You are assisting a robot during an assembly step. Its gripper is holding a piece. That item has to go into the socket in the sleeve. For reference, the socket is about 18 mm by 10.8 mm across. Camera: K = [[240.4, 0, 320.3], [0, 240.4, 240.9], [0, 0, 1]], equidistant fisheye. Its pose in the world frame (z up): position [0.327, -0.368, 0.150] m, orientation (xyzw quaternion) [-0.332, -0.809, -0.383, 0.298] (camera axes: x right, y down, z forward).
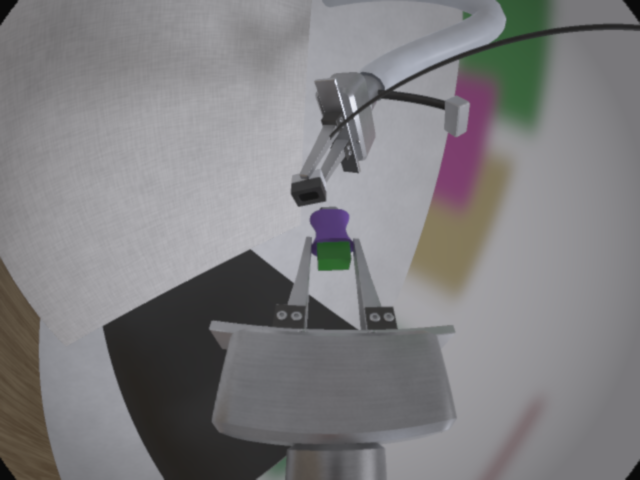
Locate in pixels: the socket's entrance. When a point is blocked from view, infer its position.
(308, 197)
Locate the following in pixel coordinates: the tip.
(328, 210)
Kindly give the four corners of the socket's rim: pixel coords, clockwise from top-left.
(297, 195), (316, 191), (319, 198), (301, 202)
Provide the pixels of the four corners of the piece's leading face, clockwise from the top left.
(319, 206), (338, 206), (337, 214), (319, 214)
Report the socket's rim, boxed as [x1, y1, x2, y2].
[297, 191, 319, 202]
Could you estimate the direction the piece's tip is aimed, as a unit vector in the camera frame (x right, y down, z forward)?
[-0.06, -0.80, 0.60]
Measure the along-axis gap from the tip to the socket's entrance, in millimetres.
13.1
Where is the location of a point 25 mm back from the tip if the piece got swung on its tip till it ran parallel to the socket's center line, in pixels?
(329, 234)
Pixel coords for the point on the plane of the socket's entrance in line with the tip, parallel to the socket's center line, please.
(328, 199)
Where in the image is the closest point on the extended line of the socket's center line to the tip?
(308, 208)
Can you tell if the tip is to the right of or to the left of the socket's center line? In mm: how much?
17.7 mm right
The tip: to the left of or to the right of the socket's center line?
Right
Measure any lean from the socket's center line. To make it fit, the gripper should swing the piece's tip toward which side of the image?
Right
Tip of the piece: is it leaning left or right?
Left.
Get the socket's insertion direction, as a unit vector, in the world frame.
[-0.77, 0.00, -0.64]
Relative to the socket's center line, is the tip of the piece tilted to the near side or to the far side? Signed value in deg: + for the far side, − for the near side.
5.8
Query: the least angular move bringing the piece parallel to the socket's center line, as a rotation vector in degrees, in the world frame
[-3, 4, 4]
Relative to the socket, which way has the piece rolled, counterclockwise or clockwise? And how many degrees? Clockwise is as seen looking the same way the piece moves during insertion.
17.7° clockwise
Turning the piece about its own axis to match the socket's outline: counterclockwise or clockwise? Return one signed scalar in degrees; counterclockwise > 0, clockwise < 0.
17.7
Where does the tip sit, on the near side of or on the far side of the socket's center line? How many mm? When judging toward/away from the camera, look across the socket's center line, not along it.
3.3 mm to the far side
